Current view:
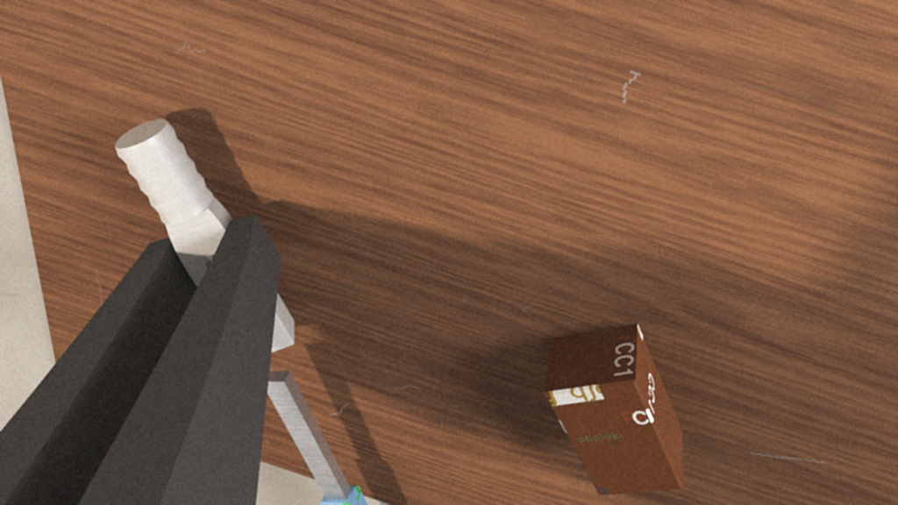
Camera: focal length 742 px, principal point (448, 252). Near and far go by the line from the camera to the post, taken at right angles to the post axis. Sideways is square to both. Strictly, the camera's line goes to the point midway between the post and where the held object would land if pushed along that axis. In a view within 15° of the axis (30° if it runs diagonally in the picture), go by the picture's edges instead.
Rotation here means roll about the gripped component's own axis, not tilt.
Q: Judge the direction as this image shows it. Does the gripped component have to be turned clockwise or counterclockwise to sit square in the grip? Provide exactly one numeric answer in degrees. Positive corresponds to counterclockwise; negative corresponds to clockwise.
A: -11

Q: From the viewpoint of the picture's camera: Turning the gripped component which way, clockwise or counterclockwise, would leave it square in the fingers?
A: clockwise

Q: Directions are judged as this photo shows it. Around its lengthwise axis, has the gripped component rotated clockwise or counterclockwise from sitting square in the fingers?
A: counterclockwise

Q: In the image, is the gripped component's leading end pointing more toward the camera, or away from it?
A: away
